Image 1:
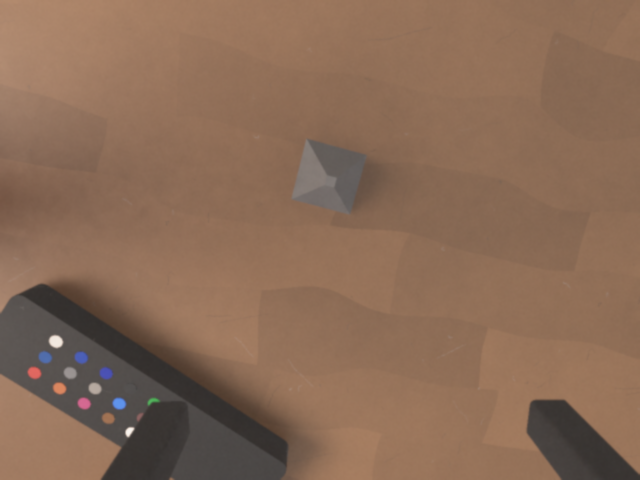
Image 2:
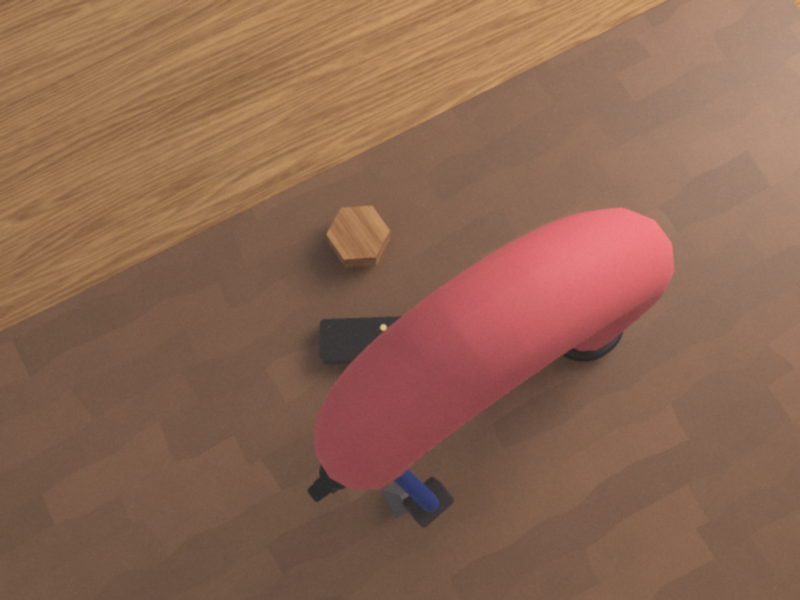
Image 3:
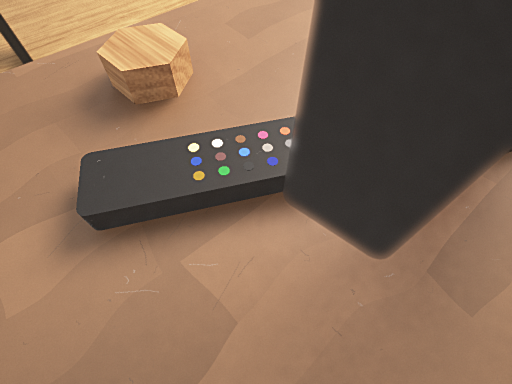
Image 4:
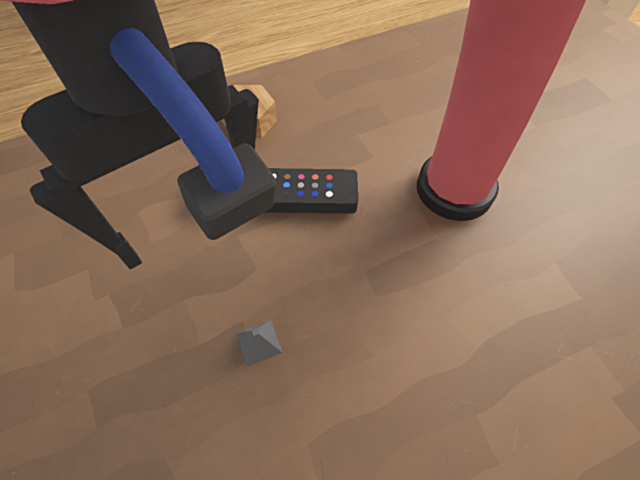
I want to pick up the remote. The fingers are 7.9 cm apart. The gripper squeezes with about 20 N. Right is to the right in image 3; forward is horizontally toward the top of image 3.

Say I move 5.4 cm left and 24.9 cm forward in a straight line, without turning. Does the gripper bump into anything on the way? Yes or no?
No
